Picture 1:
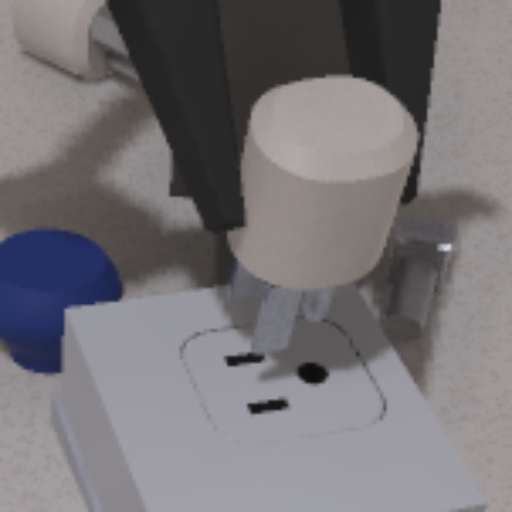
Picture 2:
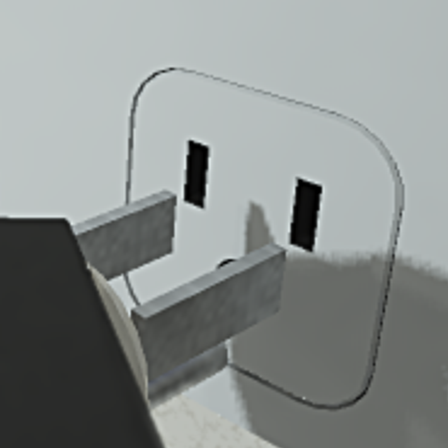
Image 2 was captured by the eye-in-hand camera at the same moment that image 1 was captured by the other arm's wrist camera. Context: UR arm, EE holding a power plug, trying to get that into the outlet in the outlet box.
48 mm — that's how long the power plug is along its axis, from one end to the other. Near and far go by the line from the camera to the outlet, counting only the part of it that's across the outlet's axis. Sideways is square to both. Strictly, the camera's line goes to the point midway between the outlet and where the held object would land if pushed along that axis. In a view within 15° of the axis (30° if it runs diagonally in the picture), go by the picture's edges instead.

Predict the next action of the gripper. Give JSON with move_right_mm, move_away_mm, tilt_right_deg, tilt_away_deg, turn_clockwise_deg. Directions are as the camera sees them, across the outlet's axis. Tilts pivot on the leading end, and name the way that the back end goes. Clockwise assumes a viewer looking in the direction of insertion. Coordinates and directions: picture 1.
{"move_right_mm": 2.0, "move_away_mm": -3.4, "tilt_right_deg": -3, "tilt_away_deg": 8, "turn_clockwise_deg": 1}
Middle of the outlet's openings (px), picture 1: (282, 378)
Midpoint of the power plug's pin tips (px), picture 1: (282, 318)
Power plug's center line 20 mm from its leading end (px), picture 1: (304, 240)
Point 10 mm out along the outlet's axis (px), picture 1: (290, 337)
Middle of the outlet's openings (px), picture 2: (243, 237)
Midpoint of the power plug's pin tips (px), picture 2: (217, 293)
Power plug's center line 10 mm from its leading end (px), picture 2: (142, 331)
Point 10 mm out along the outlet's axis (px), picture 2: (189, 274)
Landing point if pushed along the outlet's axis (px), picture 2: (277, 249)
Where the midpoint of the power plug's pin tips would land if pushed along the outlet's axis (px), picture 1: (274, 364)
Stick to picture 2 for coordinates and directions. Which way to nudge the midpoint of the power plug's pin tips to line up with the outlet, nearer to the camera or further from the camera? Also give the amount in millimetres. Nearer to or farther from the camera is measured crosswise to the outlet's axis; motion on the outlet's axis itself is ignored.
2.5 mm further
